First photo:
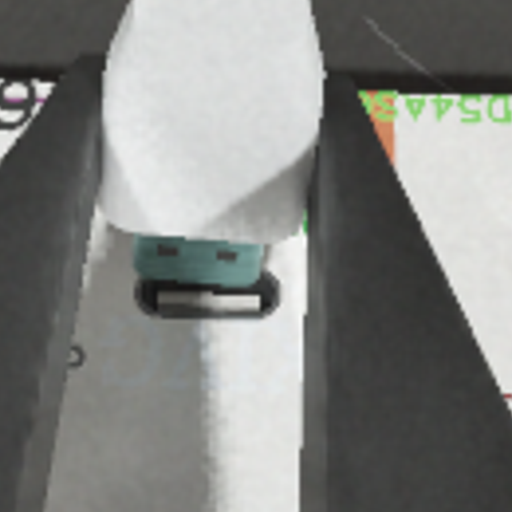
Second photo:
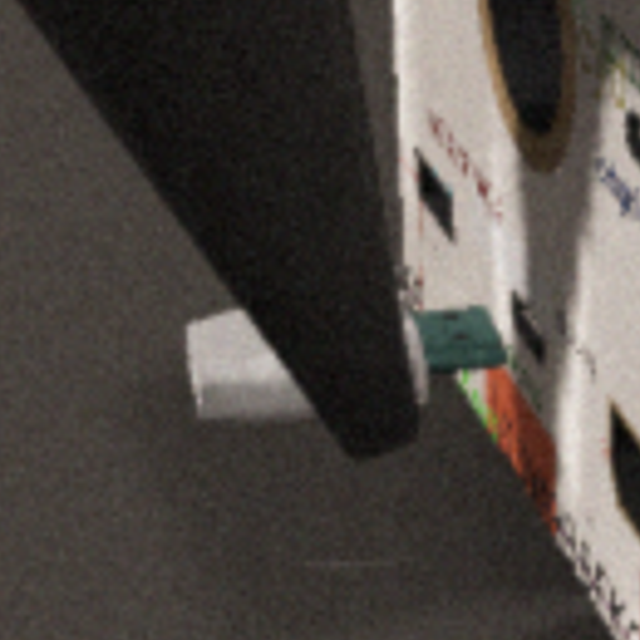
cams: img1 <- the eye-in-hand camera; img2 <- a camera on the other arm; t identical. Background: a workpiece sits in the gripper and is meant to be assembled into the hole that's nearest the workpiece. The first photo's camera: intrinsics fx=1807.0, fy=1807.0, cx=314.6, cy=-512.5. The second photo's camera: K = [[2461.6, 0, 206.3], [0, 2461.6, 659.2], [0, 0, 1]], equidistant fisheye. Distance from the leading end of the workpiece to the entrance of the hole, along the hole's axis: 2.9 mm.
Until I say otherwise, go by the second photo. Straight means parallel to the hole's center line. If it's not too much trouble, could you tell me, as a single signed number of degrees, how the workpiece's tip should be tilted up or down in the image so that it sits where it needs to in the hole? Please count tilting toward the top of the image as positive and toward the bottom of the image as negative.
+2°
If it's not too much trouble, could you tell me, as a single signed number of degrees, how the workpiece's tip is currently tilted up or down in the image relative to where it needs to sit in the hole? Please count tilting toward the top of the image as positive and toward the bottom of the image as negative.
-2°
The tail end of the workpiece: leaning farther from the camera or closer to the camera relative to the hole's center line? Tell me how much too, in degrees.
5° farther
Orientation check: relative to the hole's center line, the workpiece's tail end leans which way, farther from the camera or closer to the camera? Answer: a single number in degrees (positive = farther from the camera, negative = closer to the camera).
+5
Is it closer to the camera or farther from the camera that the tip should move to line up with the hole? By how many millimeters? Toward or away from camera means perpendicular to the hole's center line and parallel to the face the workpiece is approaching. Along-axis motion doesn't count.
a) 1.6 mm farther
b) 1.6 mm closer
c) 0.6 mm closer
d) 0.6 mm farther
d
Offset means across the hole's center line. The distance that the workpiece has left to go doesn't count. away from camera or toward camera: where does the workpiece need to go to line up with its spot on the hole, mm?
away from camera, 0.6 mm
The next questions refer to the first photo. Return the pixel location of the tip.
(196, 266)
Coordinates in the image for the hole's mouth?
(207, 292)
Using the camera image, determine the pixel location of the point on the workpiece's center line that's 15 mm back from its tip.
(211, 117)
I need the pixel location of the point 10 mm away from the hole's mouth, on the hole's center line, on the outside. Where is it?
(203, 197)
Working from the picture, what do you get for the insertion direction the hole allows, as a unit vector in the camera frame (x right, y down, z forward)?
[-0.01, 0.83, 0.55]
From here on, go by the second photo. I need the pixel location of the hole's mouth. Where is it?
(527, 327)
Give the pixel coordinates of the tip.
(496, 335)
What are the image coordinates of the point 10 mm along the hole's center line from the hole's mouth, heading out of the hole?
(409, 345)
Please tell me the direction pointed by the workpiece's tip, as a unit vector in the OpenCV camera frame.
[0.99, -0.13, 0.05]
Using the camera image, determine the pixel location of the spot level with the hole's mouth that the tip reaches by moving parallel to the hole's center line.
(529, 330)
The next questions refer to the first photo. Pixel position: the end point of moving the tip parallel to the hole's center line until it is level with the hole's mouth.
(197, 292)
